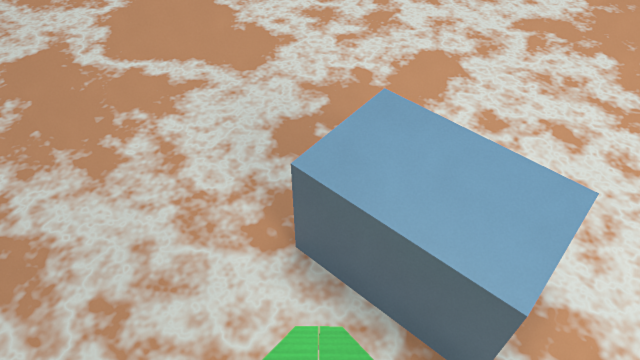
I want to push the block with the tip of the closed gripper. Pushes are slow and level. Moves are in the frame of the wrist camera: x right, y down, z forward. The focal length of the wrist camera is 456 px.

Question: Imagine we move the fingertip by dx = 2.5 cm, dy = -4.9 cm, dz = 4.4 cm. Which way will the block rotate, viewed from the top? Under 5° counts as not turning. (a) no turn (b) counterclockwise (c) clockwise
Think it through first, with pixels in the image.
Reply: The push goes from (318, 356) to (390, 163).
In the image, it goes mostly up.
The center of mass is at (426, 223). Projected to the push's height, it's at (435, 196).
The push's line passes left of the center of mass.
Pushing up, left of the center of mass, turns it clockwise.
Answer: c
